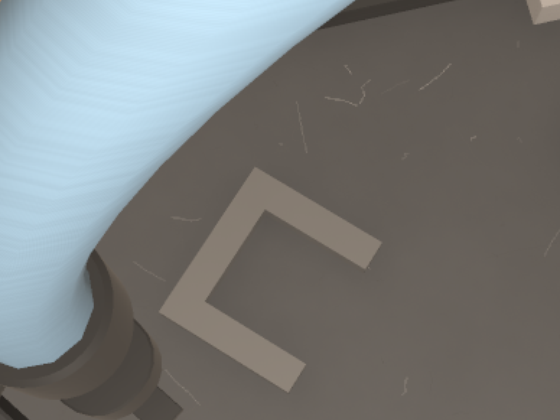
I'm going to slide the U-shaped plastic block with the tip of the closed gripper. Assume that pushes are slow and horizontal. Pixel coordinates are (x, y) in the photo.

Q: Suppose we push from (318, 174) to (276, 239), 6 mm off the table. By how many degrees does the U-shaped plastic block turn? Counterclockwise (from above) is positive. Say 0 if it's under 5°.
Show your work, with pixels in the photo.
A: In the photo, it goes mostly down.
The center of mass is at (258, 270).
The push's line passes through the center of mass.
Pushing down, through the center of mass, slides it with almost no turn.
Answer: 0
